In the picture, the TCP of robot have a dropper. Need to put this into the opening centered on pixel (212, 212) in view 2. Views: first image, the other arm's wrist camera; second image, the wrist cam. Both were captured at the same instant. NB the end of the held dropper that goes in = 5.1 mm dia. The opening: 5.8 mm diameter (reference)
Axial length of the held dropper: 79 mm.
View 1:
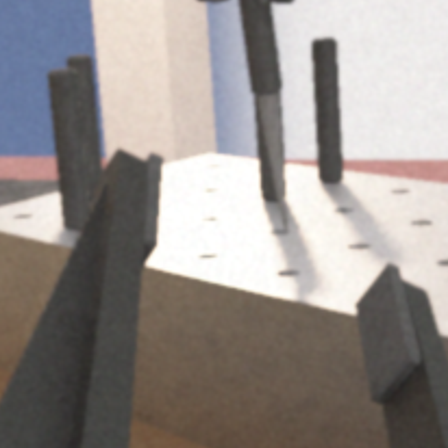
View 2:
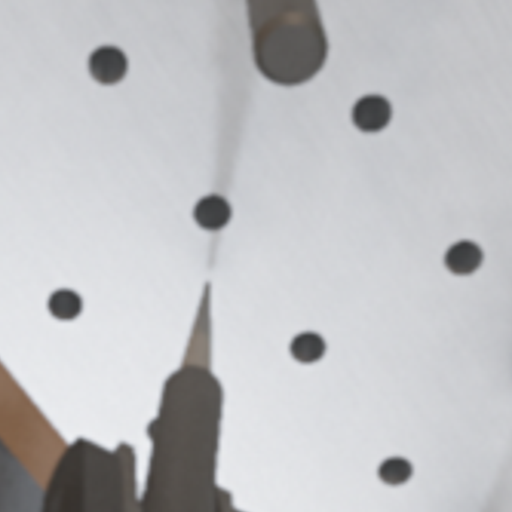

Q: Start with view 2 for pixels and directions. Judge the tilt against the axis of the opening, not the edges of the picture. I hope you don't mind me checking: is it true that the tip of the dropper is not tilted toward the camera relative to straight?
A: Yes

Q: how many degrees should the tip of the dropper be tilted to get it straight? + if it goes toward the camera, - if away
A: +3°

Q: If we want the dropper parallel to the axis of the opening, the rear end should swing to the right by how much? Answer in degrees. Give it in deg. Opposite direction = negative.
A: 4

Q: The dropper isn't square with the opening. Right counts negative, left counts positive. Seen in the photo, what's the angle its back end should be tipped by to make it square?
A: -4°

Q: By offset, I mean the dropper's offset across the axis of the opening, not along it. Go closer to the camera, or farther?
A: Closer.

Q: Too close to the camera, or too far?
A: Too far.

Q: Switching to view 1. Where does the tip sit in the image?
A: (286, 234)

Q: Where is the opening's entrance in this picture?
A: (279, 232)

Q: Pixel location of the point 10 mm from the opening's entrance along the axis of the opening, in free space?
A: (277, 194)

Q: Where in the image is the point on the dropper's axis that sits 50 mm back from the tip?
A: (259, 34)

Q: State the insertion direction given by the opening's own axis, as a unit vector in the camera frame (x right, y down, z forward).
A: [0.07, 0.98, 0.21]

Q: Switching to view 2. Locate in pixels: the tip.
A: (208, 283)

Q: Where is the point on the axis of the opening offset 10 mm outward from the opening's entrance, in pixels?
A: (213, 241)

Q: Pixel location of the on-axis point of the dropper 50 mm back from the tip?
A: (185, 446)

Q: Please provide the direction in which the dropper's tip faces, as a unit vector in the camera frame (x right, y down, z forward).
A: [0.12, -0.45, 0.88]

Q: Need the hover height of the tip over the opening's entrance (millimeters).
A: 2.0 mm

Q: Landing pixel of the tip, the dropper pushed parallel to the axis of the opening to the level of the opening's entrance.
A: (207, 277)

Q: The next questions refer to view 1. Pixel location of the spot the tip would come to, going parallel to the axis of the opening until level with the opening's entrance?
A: (287, 241)

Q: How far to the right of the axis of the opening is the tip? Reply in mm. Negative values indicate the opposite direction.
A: 1.8

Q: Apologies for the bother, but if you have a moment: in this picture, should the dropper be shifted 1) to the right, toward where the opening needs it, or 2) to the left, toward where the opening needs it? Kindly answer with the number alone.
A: 2
